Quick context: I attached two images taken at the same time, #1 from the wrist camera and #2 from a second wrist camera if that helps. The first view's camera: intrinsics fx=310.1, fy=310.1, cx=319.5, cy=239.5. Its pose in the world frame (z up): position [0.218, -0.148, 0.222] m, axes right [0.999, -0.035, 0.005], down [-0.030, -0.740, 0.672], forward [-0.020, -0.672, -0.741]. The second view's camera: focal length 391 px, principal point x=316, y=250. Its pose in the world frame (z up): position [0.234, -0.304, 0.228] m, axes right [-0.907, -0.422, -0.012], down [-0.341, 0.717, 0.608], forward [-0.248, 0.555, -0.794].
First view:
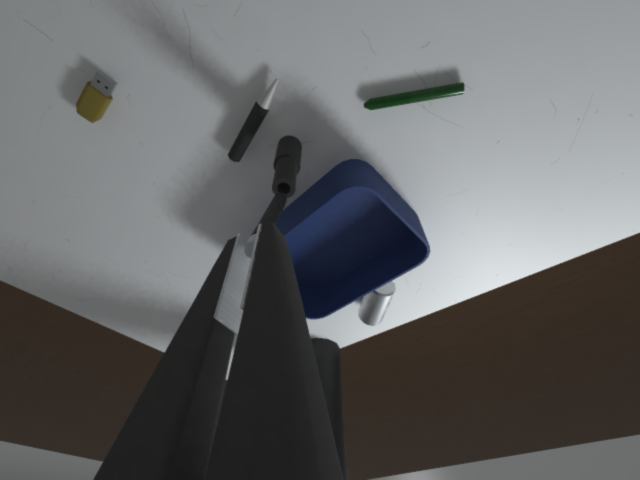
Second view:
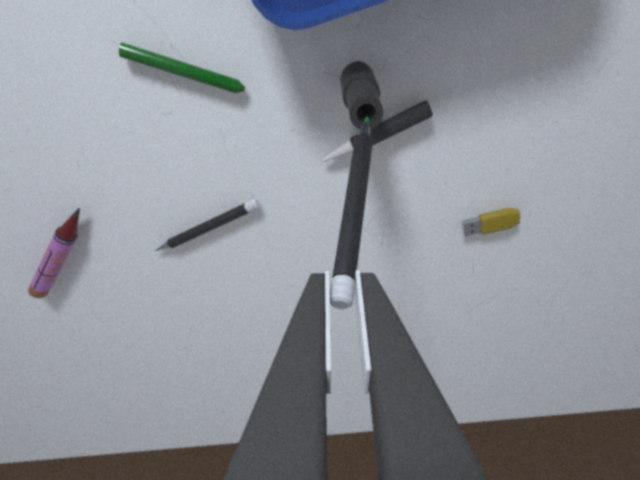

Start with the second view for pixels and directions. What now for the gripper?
Tilt the gripped component's back end 14° right and 15° to the near side, pivoting on its leading end. Then guide it straight in.
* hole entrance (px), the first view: x=283, y=188
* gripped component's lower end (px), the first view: x=283, y=193
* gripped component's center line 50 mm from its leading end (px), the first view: x=271, y=216
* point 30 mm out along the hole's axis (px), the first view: x=279, y=216
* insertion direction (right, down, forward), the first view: [-0.01, -0.67, 0.74]
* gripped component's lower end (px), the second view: x=367, y=117
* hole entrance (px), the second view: x=366, y=113
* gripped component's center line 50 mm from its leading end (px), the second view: x=354, y=202
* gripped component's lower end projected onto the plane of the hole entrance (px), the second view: x=366, y=113
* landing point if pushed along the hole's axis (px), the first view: x=283, y=188
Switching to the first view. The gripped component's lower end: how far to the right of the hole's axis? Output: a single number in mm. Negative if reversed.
0.2
